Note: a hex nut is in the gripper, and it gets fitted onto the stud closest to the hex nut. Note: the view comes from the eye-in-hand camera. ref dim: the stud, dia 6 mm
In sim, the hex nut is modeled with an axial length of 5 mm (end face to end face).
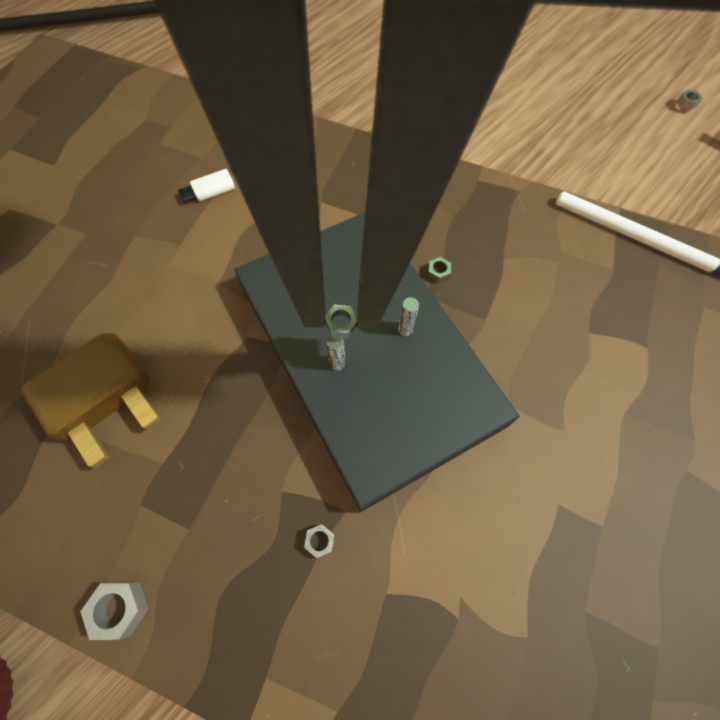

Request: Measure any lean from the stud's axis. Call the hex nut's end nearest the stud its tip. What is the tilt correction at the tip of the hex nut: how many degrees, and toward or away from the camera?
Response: 6.8° toward the camera

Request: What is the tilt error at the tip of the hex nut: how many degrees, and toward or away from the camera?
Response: 6.8° away from the camera

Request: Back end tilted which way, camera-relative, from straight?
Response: Toward the camera.

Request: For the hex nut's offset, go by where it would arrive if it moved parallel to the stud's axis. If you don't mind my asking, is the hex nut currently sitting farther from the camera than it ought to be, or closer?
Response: farther

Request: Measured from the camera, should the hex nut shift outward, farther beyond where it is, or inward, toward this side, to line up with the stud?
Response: Inward

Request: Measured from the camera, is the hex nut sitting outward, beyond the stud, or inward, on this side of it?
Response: Outward

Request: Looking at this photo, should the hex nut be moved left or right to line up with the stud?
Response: It should be moved left.
